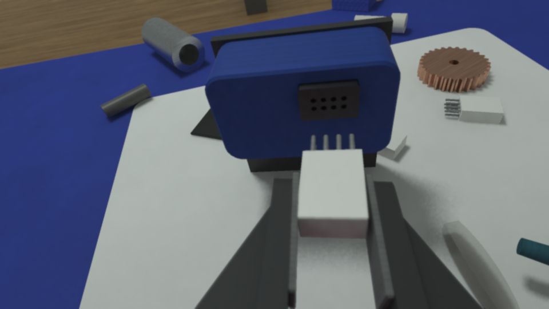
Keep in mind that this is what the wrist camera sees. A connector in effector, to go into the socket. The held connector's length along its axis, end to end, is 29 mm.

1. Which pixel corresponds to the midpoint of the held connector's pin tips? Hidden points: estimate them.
(332, 141)
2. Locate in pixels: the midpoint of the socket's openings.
(328, 104)
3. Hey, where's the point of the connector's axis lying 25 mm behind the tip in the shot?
(332, 213)
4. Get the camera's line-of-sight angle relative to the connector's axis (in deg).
41°
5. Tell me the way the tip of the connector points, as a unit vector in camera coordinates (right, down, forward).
[0.13, -0.69, 0.71]
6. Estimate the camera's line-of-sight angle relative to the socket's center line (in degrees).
37°
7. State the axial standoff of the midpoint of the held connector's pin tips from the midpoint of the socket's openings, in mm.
24.0 mm
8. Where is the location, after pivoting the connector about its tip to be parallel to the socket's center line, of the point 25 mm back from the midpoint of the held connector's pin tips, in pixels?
(338, 216)
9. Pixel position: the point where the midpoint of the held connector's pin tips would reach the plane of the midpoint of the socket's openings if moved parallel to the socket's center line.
(328, 92)
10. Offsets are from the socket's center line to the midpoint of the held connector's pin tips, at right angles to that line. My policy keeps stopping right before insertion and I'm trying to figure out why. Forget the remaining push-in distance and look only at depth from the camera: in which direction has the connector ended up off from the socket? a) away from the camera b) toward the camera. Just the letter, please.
b
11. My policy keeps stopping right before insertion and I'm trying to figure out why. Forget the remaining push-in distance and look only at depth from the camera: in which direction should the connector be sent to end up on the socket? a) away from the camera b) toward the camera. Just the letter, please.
a
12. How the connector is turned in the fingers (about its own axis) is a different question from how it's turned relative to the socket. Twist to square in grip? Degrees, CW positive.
+7°
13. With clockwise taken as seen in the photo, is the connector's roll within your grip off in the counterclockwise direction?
Yes
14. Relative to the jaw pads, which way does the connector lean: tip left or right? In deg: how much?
right, 3°
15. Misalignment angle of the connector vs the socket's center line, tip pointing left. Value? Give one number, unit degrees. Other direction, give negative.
-3
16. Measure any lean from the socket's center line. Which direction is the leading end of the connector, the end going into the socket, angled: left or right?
right
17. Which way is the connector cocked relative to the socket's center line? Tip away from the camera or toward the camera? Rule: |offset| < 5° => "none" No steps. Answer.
none
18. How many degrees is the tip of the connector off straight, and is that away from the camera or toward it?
3°, away from the camera
